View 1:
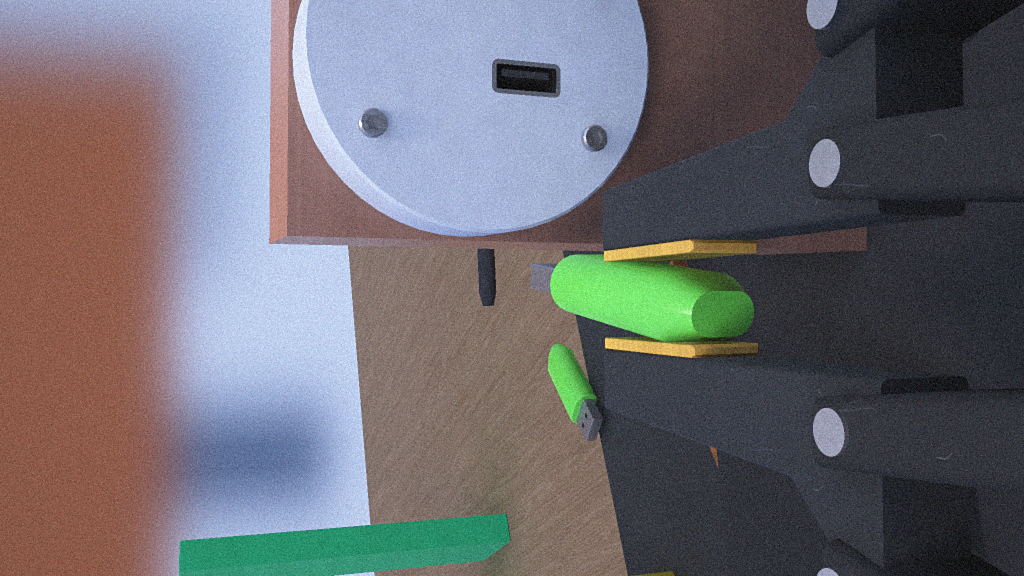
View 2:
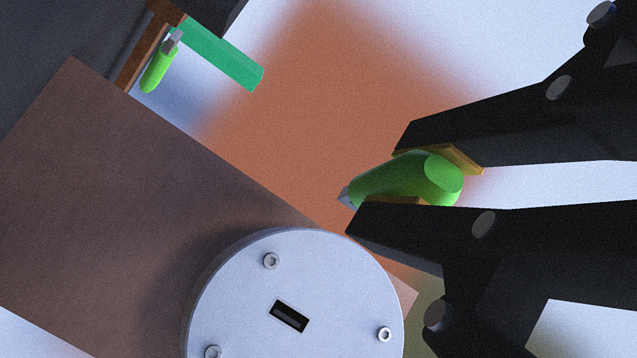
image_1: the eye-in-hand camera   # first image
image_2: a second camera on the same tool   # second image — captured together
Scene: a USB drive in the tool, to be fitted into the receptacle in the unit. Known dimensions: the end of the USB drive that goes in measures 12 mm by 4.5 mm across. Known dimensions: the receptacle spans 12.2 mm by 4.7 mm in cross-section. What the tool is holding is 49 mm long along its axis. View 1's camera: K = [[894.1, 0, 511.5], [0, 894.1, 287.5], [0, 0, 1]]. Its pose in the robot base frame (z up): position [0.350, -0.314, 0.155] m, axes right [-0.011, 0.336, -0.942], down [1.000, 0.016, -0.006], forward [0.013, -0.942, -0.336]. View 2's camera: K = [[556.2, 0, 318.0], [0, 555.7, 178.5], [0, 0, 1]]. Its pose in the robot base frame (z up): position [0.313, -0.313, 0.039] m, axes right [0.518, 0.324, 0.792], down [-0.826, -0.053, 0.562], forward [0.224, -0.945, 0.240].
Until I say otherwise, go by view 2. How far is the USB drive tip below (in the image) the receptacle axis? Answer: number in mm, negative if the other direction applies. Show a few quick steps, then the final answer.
Tip at (356, 204), receptacle at (289, 316)
Gap along the axis ≈ 9.2 mm
Pushed straight in, it lands at (344, 204)
Its miss has a component of 122.6 px up in the image
Scale that way ≈ 3.32 px/mm
Offset = 122.6 / 3.32 = 36.9 mm
So: -36.9
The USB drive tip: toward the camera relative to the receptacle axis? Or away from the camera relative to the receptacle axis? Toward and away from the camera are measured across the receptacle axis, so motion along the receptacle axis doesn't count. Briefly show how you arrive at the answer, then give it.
View 2: tip at (356, 204), receptacle at (289, 316)
View 1: tip at (560, 275), receptacle at (526, 78)
Let g be the gap along the axis, d the offset away from view 2's camera, and s the offset downward in view 2
s ≈ -37.0 mm
In view 2 it looks -1.5 mm out along the axis: 0.33 g + 0.89 d + 0.31 s = -1.5
In view 1 it looks -12.3 mm out along the axis: 0.41 g - 0.88 d + 0.25 s = -12.3
Solving: g = 9.2 mm, d = 7.8 mm
So: Away
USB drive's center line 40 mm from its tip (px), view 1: (685, 305)
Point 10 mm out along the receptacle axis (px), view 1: (546, 66)
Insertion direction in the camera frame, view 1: [-0.34, -0.01, 0.94]
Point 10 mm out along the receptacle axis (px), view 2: (299, 322)
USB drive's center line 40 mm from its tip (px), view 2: (423, 181)
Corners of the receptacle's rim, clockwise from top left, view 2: (277, 298), (310, 319), (301, 333), (268, 312)
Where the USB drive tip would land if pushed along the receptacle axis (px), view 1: (541, 275)
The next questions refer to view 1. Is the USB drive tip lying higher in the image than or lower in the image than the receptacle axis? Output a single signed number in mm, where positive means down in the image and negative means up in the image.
36.9
